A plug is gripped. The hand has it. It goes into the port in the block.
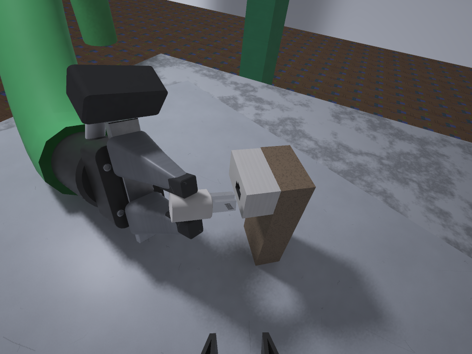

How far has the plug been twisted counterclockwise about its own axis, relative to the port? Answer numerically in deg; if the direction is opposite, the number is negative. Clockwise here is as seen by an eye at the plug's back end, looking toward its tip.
+24
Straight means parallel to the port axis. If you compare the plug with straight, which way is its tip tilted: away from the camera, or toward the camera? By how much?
Away from the camera, 8 degrees
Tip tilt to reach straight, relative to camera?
8° toward the camera.
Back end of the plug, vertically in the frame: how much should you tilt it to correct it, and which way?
2°, down
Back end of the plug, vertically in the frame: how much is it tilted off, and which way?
2°, up
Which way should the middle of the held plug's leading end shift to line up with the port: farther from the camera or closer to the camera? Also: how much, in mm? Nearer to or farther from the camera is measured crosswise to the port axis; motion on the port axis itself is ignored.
Unclear from this view: probably between 1.0 mm farther and 13.0 mm farther. I'd look again from closer, or from another side.
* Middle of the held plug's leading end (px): [232, 201]
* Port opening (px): [238, 190]
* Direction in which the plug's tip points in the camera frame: [0.93, -0.05, 0.36]
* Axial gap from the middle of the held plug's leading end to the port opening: 5.3 mm
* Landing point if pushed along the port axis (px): [241, 200]
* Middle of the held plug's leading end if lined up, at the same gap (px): [229, 191]
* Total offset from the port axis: 8.4 mm
